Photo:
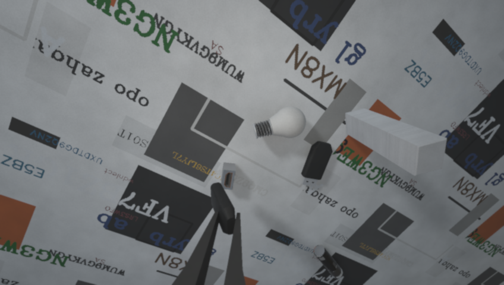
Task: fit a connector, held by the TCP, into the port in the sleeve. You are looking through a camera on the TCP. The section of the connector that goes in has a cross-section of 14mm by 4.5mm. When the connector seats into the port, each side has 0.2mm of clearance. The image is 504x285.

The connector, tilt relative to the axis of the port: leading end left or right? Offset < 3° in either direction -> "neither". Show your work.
Leading end at (213, 187)
30 mm back along its center line: (224, 210)
If it were straight, that would be at (211, 213)
The difference has a component of 13.0 px right
At about 1.51 px/mm, that's 13.0 / 1.51 = 8.6 mm
Its tail end leans asin(8.6 / 30) = 17° that way, so its leading end points left
So: Left

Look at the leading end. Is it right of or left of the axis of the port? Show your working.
Leading end at (213, 187), port at (228, 180)
Gap along the axis ≈ 17.3 mm
Pushed straight in, it lands at (214, 176)
Its miss has a component of 13.9 px left
Scale that way ≈ 1.14 px/mm
Offset = 13.9 / 1.14 = 12.2 mm
So: Left

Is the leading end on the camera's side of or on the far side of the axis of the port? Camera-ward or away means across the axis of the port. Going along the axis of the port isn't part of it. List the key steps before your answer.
Leading end at (213, 187), port at (228, 180)
Gap along the axis ≈ 17.3 mm
Pushed straight in, it lands at (214, 176)
Its miss has a component of 3.2 px towards the camera
Scale that way ≈ 0.98 px/mm
Offset = 3.2 / 0.98 = 3.3 mm
So: Camera's side

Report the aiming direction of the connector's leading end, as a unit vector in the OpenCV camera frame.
[-0.40, -0.33, 0.85]

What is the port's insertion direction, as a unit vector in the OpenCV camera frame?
[-0.12, -0.37, 0.92]
